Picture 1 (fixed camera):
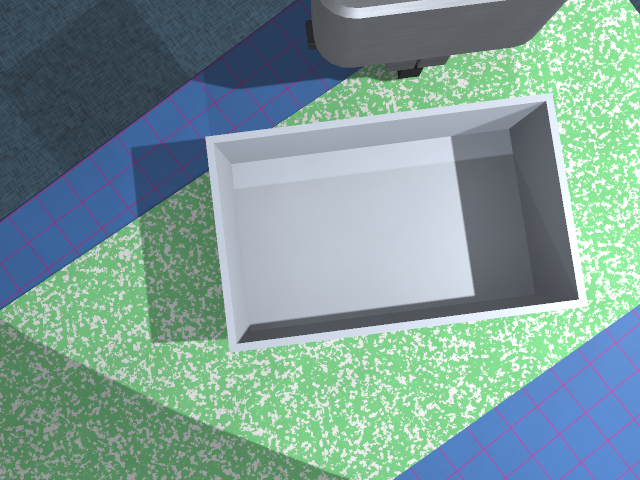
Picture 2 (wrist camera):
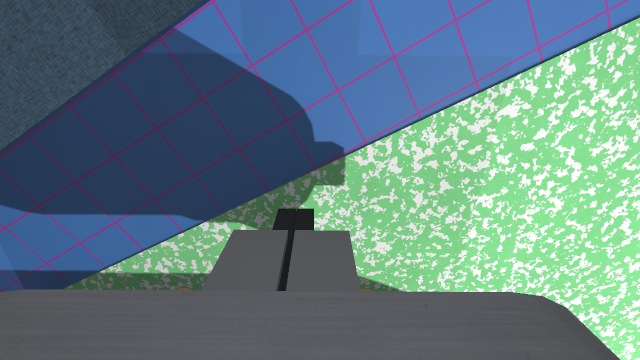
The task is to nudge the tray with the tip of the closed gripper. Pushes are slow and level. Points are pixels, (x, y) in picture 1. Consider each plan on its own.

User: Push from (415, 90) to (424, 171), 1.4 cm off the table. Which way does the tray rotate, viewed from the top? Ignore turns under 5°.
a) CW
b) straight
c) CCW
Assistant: a

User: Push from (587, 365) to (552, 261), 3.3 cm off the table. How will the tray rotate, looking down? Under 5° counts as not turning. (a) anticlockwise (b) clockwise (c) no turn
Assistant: a

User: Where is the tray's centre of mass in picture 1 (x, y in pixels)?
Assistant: (385, 226)

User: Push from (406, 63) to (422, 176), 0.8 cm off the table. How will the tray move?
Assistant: It slides, and turns clockwise by about 5° (seen from above).

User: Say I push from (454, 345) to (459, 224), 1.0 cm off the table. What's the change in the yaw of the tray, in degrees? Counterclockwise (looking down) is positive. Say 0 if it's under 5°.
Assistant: 26

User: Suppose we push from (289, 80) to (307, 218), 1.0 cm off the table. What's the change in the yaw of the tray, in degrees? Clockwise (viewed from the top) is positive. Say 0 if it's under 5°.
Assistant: -20

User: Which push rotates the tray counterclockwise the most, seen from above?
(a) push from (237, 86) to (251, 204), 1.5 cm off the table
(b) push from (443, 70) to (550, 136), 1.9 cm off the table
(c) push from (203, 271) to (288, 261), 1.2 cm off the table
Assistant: (a)

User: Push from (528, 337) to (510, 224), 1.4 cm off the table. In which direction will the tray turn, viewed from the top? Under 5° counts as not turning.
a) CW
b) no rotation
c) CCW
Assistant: c

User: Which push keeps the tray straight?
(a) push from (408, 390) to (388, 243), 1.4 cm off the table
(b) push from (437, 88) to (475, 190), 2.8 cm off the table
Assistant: (a)
